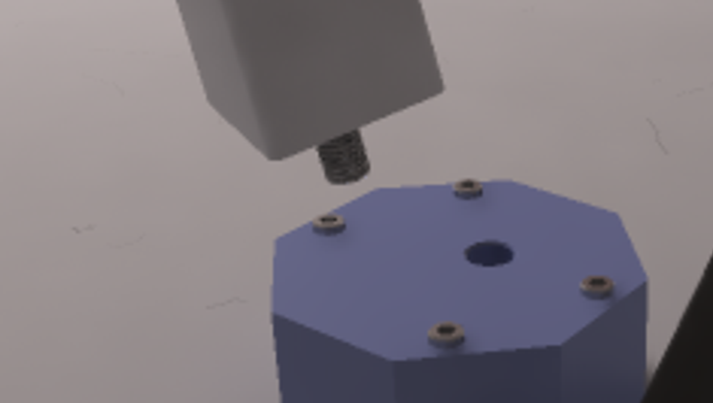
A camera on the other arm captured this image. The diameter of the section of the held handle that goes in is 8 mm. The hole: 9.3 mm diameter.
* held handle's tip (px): (348, 173)
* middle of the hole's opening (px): (490, 253)
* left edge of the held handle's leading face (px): (325, 178)
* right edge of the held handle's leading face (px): (370, 169)
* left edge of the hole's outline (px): (466, 254)
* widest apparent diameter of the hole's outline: 48 px
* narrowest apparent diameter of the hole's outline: 22 px
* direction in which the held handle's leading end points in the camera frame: [0.12, 0.83, 0.54]
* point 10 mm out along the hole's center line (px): (489, 206)

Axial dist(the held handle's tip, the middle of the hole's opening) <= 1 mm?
no
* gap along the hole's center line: 24.7 mm
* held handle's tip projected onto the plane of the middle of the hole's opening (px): (358, 298)

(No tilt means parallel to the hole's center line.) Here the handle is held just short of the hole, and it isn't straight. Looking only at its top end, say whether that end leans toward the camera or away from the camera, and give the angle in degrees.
Toward the camera, 5.2°

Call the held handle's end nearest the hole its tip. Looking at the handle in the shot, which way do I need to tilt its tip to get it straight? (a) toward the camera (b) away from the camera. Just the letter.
a

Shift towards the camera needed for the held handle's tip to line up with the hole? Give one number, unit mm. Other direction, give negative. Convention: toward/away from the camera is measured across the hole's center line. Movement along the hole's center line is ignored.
-14.2

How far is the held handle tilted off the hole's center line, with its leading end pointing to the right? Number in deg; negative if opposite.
10.1

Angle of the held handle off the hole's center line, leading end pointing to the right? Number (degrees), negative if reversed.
10.1
